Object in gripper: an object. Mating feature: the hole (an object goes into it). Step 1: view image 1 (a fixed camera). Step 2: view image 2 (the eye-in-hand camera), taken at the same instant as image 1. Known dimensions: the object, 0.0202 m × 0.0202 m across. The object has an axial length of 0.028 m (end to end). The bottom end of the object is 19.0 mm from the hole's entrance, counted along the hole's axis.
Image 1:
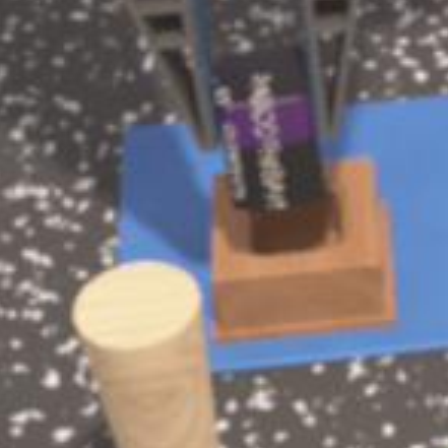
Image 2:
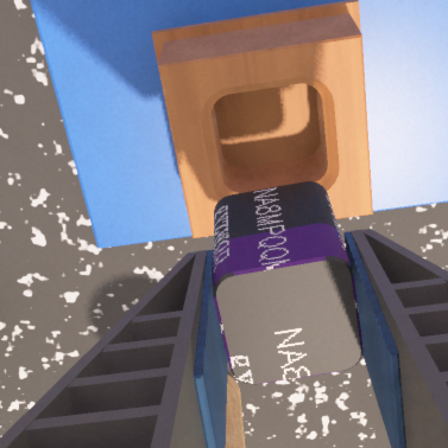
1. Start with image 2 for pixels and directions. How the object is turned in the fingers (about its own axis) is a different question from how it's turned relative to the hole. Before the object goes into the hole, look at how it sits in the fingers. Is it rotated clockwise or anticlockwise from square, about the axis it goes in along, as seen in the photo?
It's rotated anticlockwise from square.
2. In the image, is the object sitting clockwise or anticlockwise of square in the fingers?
anticlockwise
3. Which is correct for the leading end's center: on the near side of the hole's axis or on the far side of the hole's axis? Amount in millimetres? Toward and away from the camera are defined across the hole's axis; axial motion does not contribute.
Far side, 9.9 mm
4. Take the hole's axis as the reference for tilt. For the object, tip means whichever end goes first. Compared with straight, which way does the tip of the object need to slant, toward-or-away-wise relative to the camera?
Toward the camera
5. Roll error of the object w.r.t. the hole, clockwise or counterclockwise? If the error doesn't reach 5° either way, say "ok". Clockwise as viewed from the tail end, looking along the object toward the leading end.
ok
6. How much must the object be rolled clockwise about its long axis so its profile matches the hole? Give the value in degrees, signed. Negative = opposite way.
2
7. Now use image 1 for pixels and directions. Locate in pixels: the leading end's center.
(277, 181)
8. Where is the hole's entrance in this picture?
(293, 216)
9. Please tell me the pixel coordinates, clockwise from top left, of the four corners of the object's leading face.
(231, 160), (318, 150), (324, 202), (234, 213)
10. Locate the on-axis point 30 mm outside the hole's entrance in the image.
(276, 113)
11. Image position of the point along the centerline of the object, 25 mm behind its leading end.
(263, 86)
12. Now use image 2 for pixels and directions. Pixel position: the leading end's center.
(276, 238)
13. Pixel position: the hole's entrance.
(271, 144)
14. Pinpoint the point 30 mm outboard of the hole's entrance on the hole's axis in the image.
(282, 219)
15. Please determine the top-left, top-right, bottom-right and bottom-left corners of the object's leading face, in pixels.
(213, 199), (323, 179), (337, 275), (233, 292)
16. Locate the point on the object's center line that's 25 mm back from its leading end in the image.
(288, 313)
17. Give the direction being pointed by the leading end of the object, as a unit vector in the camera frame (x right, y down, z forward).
[0.00, -0.45, 0.89]
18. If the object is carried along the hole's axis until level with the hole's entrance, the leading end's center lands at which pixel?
(270, 190)
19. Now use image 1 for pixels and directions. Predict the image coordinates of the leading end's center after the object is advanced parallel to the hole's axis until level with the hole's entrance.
(288, 245)
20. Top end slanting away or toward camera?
away
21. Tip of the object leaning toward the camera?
Yes
